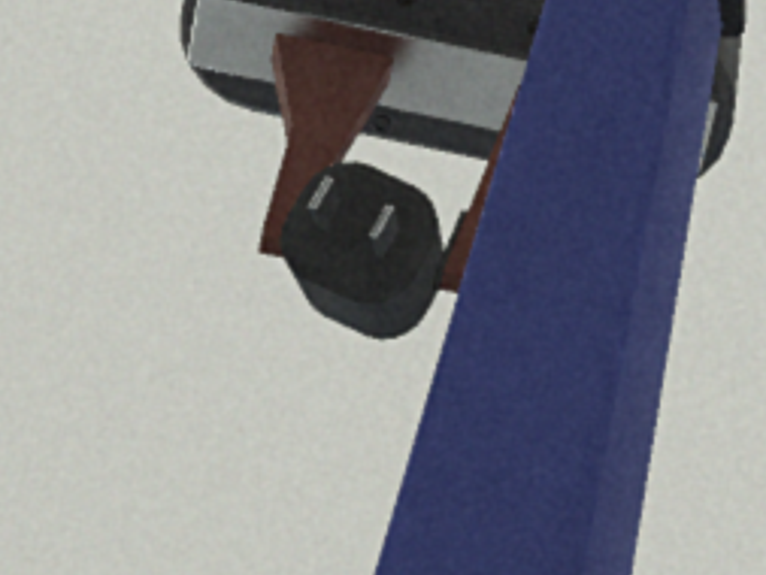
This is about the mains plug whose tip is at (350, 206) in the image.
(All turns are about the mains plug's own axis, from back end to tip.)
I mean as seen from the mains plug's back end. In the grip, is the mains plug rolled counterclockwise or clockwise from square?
Counterclockwise
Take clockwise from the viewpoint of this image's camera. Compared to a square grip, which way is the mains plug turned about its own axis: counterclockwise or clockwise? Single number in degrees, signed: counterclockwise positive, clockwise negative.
-13
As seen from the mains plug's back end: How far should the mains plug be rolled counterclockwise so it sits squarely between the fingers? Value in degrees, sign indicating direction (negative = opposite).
-13
